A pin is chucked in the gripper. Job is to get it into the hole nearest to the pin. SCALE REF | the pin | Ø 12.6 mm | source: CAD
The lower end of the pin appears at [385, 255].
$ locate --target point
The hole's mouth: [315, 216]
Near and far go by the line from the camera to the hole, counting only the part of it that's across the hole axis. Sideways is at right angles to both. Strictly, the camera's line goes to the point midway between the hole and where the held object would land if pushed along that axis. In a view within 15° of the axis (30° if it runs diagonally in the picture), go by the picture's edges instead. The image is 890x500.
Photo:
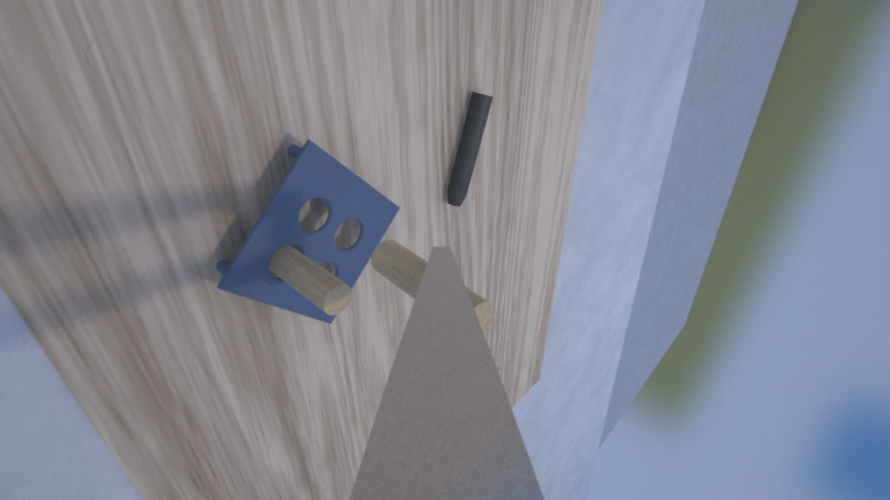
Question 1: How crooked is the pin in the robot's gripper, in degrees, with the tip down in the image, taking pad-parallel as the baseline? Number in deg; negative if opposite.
-6
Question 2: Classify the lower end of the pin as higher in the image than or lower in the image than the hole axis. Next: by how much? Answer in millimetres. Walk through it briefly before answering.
Tip at [385, 255], hole at [315, 216]
Gap along the axis ≈ 42.2 mm
Pushed straight in, it lands at [316, 214]
Its miss has a component of 1.2 px up in the image
Scale that way ≈ 2.48 px/mm
Offset = 1.2 / 2.48 = 0.5 mm
Answer: 0.5 mm higher
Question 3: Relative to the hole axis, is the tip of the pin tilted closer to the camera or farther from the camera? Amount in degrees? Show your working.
If it were straight, the pin would be seen about 50° from end-on
It's seen about 45° from end-on
Its back end leans 50 - 45 = 5° closer to the camera, so its tip points farther from the camera
Answer: 5 deg farther
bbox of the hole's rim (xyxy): [299, 198, 331, 233]
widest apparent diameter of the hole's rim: 37 px
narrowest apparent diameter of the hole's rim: 29 px
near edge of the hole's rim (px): [303, 208]
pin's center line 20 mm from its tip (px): [421, 280]
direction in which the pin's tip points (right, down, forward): [-0.66, -0.40, 0.64]
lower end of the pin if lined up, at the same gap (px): [385, 257]
